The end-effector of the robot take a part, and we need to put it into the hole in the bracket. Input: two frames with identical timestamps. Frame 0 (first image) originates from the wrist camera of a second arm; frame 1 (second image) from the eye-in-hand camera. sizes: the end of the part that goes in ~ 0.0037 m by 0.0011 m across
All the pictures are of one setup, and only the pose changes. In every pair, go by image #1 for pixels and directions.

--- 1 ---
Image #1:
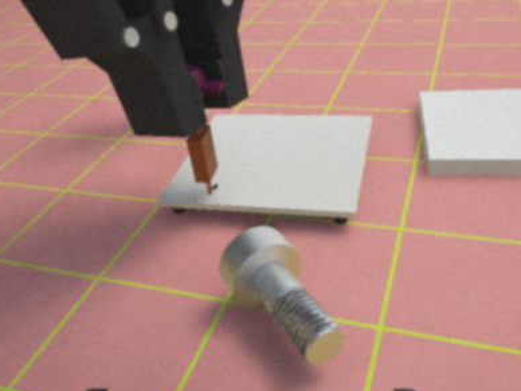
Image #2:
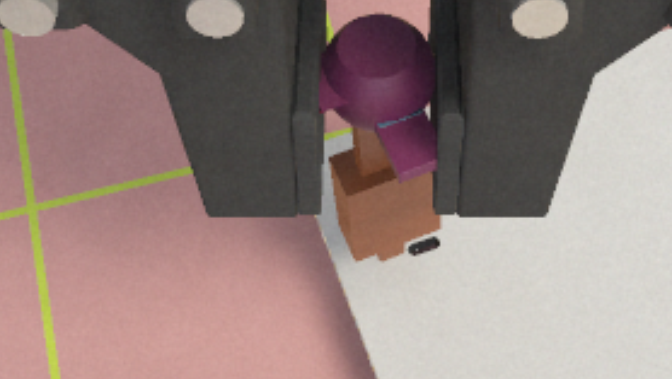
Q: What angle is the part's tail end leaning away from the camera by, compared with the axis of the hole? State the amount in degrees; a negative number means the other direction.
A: 0

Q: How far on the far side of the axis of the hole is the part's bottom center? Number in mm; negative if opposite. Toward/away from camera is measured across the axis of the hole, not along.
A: -4

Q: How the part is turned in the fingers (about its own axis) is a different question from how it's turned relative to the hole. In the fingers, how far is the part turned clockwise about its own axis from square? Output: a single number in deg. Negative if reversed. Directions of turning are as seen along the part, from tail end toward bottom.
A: -22

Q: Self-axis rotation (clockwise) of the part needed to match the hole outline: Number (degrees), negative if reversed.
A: 2
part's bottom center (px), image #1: (210, 192)
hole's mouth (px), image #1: (215, 186)
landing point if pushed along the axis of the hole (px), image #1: (210, 192)
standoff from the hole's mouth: 0 mm

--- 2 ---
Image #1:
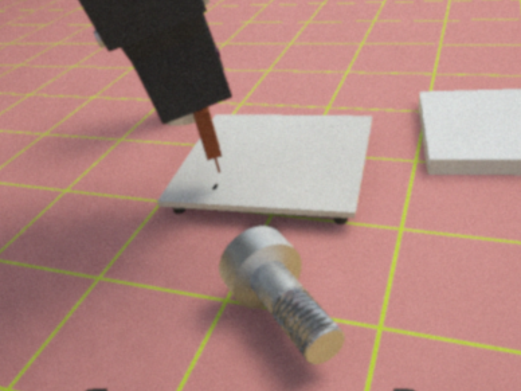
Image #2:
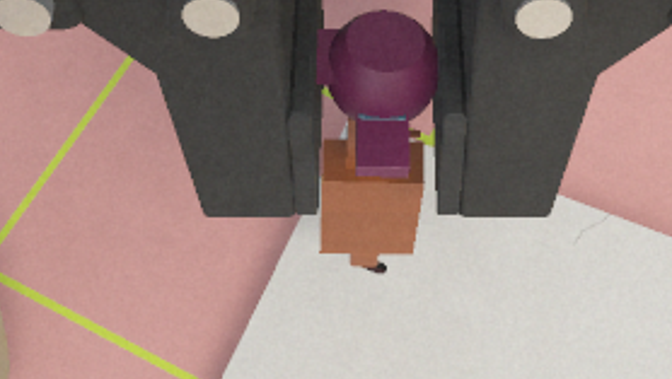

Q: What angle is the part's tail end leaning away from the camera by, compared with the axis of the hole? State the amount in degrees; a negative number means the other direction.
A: 3

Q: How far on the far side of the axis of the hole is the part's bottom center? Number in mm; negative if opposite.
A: -1

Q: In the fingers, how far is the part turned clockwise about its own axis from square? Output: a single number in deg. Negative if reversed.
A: 0

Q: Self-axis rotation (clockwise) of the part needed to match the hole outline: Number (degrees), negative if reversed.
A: 23
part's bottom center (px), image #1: (219, 170)
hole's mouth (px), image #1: (215, 186)
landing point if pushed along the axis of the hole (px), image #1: (221, 186)
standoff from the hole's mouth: 7 mm

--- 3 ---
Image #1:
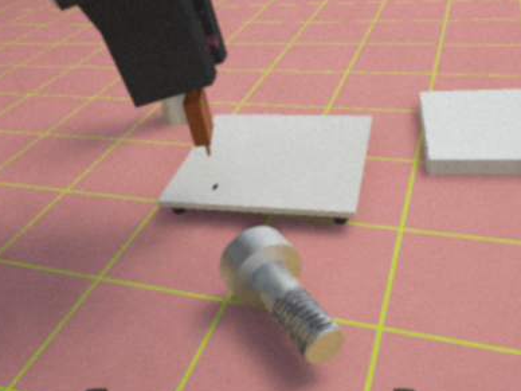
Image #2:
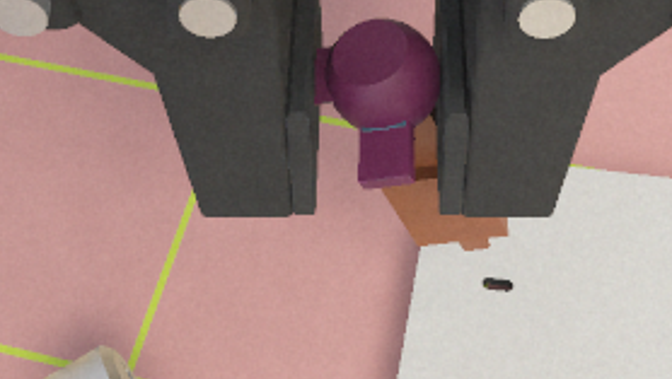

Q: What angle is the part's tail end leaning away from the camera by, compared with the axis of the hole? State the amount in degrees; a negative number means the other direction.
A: -10

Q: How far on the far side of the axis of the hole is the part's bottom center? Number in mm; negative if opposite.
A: -3

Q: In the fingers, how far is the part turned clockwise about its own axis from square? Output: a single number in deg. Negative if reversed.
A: 0

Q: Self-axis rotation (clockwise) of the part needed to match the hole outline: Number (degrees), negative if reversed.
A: 10
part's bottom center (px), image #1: (209, 153)
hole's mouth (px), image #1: (215, 186)
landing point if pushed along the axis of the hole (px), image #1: (215, 190)
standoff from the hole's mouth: 16 mm

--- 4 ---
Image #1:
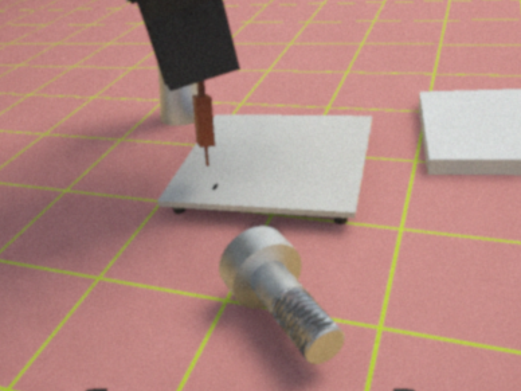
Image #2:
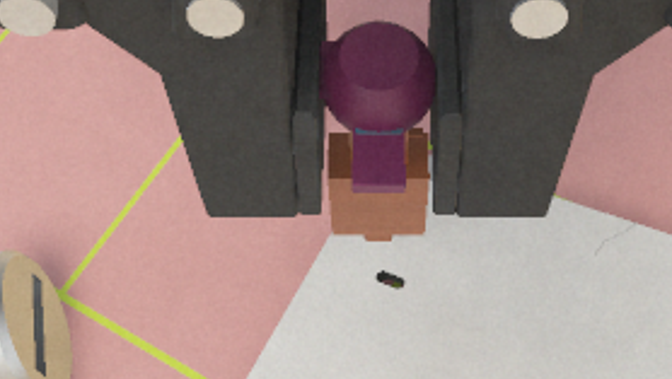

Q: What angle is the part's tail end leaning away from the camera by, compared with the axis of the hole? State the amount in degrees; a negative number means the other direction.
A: 16

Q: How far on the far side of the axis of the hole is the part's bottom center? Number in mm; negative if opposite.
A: 1

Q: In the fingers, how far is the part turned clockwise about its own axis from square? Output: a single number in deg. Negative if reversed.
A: 0

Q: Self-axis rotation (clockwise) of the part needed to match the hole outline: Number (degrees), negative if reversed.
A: 28
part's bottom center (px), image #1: (207, 165)
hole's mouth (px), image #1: (215, 186)
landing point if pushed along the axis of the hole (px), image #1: (211, 186)
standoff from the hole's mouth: 9 mm

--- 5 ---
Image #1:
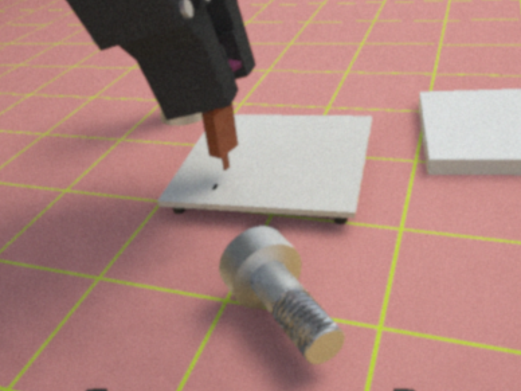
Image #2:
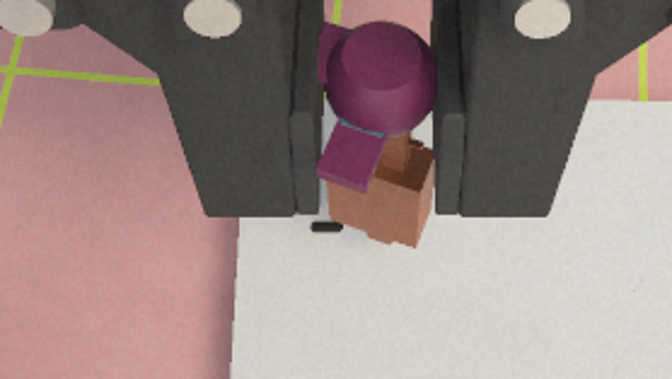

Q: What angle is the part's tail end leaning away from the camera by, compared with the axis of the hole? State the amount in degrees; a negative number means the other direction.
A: -1

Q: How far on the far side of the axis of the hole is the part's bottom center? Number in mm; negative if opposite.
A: 6

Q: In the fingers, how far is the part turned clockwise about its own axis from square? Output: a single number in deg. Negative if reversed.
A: 20

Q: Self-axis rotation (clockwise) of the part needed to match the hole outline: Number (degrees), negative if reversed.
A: -20
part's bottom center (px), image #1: (226, 168)
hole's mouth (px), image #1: (215, 186)
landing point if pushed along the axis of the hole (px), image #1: (228, 177)
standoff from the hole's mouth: 4 mm
